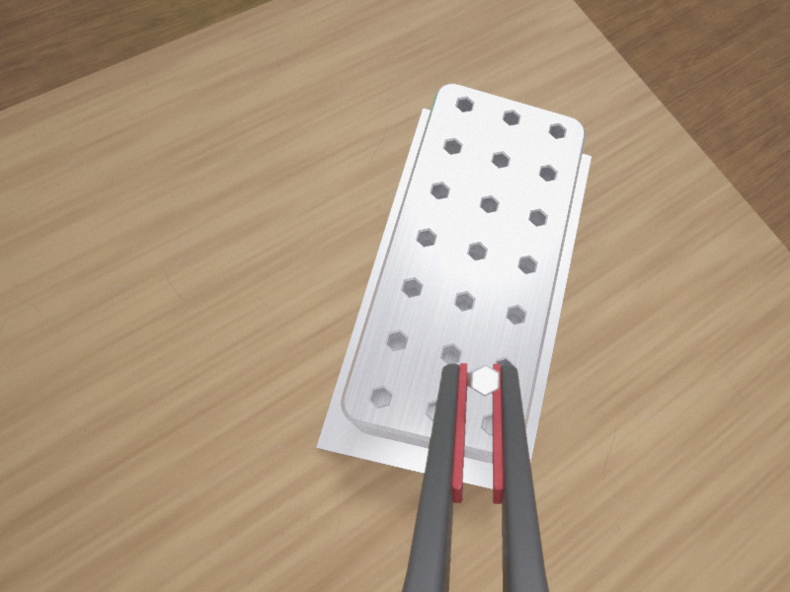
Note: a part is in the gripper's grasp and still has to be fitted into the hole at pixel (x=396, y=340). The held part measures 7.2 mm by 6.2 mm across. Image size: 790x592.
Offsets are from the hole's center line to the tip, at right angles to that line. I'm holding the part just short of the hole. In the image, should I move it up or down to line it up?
up

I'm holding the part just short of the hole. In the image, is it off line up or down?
down

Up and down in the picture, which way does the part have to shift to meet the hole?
Up

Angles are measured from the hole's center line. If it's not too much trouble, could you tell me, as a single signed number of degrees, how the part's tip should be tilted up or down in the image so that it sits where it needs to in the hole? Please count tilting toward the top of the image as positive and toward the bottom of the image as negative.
-13.4°

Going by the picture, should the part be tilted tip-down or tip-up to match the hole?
tip-down

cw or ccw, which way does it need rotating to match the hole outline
cw

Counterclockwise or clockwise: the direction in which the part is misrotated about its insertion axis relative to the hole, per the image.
counterclockwise

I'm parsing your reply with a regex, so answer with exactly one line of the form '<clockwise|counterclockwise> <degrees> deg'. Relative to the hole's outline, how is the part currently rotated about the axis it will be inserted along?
counterclockwise 11.9 deg

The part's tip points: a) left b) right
b

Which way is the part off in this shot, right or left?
It's off to the right.
